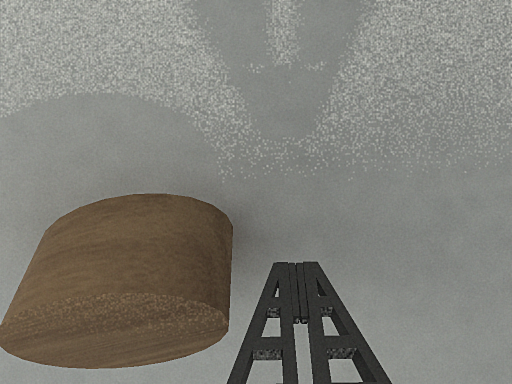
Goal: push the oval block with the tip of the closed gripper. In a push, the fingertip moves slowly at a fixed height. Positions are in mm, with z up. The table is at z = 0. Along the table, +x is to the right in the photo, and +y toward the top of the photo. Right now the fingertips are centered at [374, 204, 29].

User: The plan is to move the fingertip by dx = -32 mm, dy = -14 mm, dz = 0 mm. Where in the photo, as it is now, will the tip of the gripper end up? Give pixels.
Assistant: [199, 288]

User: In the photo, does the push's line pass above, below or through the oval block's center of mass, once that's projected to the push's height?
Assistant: Through it

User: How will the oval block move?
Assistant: It slides along with almost no turn.
